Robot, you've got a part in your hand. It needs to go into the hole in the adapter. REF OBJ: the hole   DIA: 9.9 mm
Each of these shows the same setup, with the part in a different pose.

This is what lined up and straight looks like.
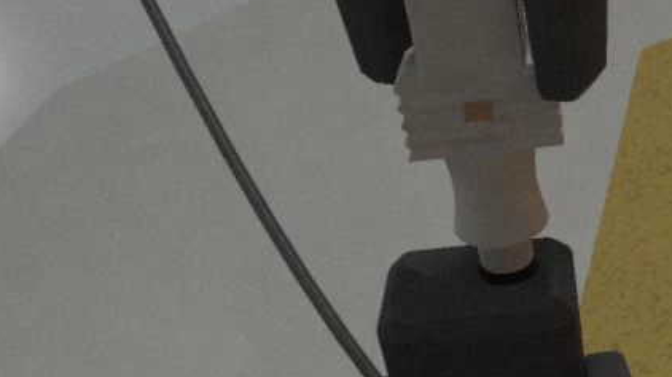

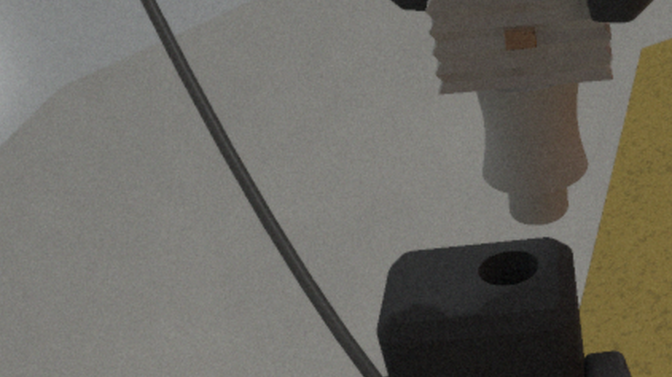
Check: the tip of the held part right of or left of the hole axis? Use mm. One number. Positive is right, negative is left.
6

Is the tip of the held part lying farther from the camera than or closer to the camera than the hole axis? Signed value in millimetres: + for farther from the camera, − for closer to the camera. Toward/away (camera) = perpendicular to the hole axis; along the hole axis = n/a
-8

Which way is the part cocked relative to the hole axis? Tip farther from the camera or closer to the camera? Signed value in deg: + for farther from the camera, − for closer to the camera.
1.2

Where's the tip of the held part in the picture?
(539, 209)

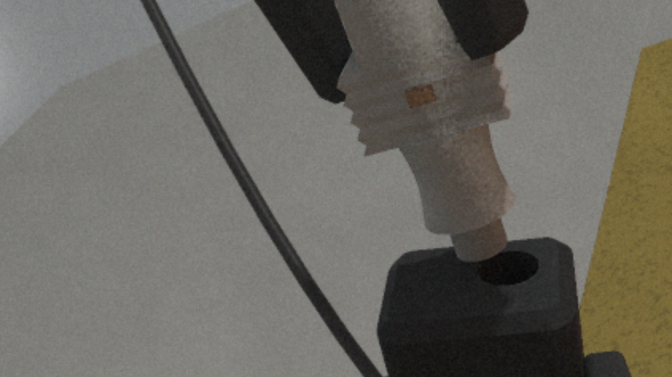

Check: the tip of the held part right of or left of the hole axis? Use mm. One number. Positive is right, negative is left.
-4

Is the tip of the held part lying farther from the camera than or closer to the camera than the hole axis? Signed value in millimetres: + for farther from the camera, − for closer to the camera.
2

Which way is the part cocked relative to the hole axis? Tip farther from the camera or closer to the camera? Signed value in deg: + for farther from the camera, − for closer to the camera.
-5.9

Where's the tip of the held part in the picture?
(482, 248)

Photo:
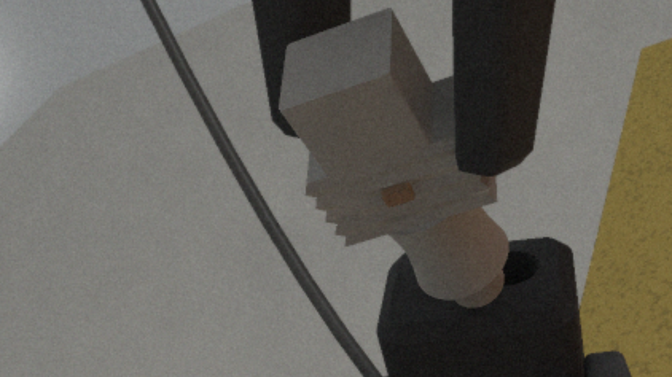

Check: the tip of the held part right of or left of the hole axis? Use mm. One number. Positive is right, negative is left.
-5

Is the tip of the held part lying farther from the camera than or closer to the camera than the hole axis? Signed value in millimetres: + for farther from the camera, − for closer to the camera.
-7

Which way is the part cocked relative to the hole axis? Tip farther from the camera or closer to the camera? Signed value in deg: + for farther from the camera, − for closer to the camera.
14.3

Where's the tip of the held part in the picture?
(479, 286)

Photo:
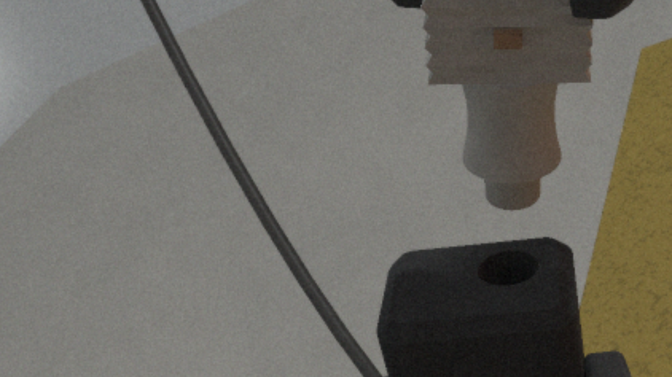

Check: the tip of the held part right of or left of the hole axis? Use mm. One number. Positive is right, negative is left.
2

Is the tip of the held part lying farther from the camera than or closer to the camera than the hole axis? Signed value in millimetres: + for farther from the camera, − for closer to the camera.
2

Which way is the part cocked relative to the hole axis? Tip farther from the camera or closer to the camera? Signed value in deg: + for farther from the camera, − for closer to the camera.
4.1

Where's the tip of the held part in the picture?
(512, 195)

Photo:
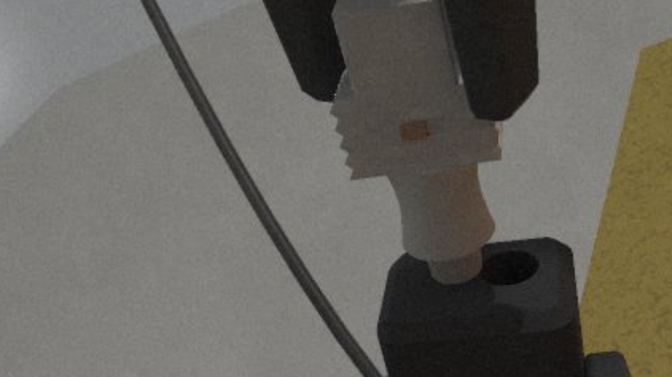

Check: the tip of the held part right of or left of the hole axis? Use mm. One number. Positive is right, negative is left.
-8

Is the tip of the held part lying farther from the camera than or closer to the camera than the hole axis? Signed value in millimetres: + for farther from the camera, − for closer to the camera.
2

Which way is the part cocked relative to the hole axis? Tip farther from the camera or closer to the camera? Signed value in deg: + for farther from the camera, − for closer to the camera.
1.4

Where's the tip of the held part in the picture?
(457, 268)
